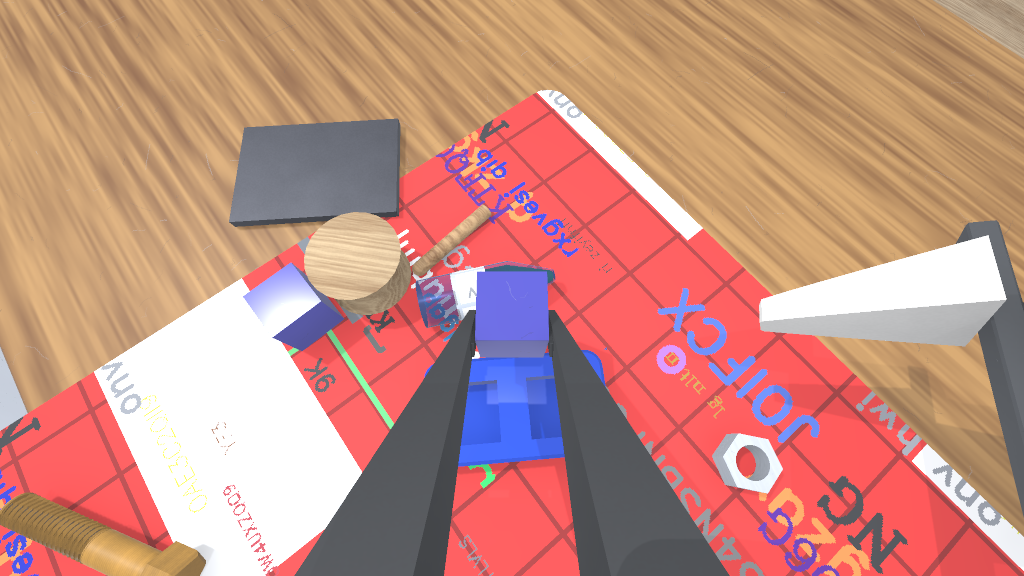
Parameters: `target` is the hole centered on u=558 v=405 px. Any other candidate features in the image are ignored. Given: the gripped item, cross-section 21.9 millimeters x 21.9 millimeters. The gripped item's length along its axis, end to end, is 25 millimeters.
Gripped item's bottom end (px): (511, 327)
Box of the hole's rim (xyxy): [525, 372, 592, 439]
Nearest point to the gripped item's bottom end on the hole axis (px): (565, 399)
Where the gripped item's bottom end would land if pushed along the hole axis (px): (511, 341)
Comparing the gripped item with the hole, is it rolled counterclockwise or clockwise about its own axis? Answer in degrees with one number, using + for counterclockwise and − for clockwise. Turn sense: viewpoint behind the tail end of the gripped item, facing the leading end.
-5
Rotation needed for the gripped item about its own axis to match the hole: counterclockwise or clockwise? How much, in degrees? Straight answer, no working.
Counterclockwise, 5°
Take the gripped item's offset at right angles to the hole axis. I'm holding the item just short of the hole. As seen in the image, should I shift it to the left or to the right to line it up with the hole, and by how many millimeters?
To the right, 18.1 mm
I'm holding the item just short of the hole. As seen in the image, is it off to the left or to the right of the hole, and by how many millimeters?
To the left, 18.1 mm
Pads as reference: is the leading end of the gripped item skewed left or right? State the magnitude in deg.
0°
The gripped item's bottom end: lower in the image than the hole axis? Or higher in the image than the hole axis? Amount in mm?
Higher, 25.1 mm
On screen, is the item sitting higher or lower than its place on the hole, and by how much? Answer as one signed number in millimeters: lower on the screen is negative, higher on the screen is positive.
+25.1 mm
